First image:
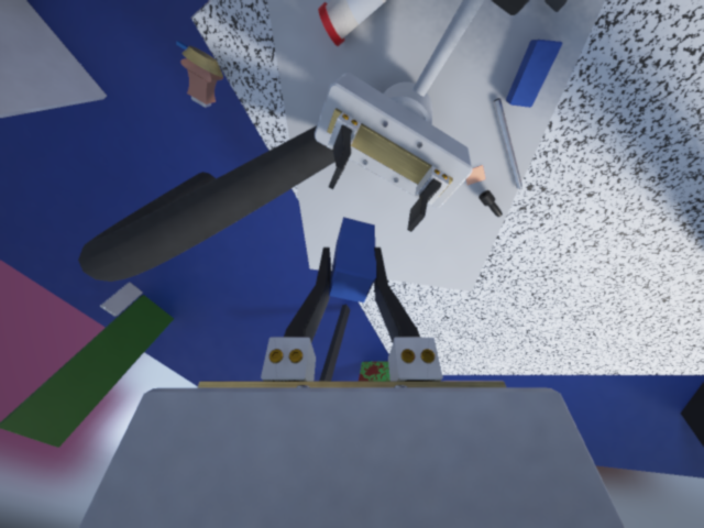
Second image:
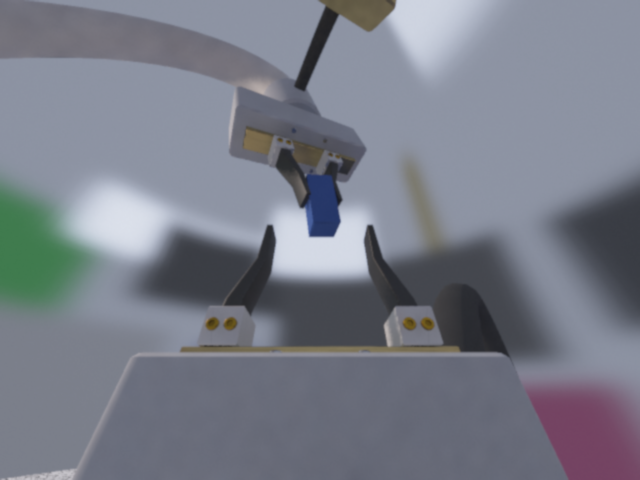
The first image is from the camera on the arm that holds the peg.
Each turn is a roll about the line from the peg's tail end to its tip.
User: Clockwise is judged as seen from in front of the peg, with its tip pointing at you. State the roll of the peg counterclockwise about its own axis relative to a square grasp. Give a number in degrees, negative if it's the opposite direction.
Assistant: 15
